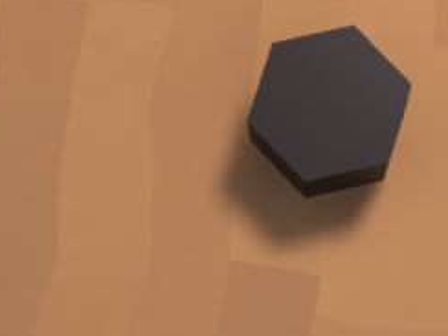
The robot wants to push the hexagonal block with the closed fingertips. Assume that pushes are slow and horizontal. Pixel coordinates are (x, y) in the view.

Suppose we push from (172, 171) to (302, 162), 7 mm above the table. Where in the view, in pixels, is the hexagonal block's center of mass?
(329, 112)

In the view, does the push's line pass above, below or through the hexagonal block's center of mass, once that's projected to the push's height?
Below it

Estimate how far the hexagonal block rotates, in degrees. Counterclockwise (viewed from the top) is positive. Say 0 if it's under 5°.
21
